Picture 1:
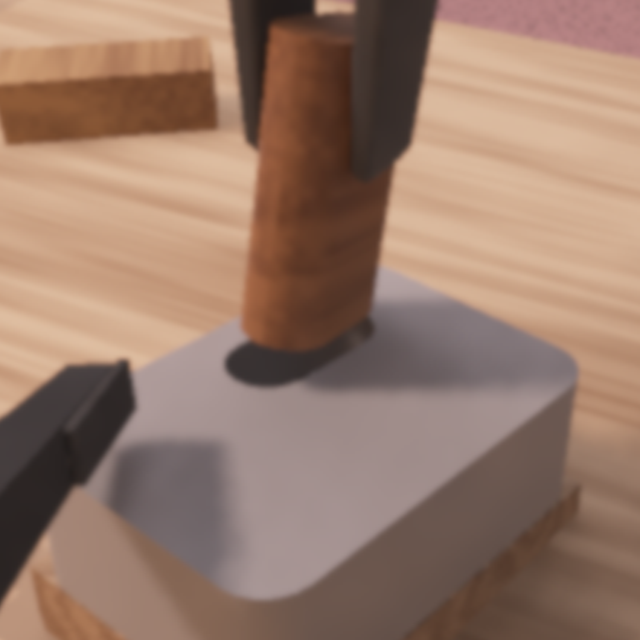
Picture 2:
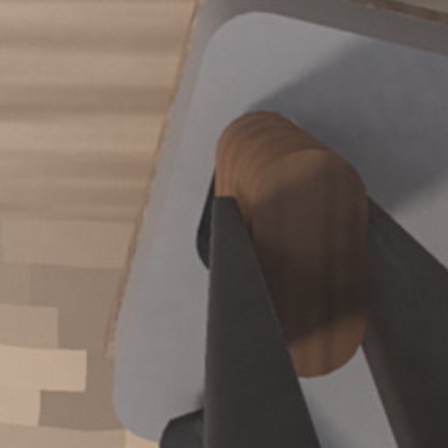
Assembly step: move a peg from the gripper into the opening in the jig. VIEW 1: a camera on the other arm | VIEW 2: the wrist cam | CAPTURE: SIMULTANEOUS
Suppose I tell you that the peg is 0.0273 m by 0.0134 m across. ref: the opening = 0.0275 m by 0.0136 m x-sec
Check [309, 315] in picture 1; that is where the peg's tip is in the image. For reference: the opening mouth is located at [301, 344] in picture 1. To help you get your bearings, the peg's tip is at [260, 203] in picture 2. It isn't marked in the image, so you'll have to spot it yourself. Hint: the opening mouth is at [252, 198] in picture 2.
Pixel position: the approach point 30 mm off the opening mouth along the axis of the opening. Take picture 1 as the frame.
[298, 166]

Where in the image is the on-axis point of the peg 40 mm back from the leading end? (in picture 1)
[343, 55]

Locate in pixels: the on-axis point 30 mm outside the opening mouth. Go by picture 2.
[269, 276]

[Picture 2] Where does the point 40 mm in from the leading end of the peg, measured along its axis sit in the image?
[304, 258]

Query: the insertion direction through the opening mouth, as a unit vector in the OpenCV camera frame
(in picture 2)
[0.02, -0.36, 0.93]

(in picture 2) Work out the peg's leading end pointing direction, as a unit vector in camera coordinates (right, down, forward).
[-0.03, -0.19, 0.98]

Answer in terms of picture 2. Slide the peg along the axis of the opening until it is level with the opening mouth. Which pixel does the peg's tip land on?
[258, 192]

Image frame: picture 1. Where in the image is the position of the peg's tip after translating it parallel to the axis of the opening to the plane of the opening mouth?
[309, 342]

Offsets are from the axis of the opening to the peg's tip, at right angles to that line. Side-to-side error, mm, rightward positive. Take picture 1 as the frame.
1.2 mm

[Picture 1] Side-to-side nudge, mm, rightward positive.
-1.2 mm

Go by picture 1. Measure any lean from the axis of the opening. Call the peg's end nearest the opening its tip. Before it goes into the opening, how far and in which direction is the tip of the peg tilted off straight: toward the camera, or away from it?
7° toward the camera

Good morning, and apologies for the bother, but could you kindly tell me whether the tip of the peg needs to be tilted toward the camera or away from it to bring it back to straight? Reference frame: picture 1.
Away

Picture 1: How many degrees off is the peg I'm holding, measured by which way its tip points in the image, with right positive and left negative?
-8°

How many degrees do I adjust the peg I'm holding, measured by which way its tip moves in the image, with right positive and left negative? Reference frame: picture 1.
8°

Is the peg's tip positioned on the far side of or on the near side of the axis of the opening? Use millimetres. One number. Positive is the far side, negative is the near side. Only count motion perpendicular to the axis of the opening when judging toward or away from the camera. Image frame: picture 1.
0.5

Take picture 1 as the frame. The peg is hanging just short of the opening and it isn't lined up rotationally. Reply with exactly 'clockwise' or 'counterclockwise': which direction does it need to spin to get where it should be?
clockwise

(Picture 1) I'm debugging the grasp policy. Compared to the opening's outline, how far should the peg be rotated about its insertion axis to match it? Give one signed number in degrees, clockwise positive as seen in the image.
14°

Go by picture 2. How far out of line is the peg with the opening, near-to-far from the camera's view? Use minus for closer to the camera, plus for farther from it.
-0.8 mm

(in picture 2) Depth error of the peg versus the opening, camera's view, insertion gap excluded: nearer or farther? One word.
nearer
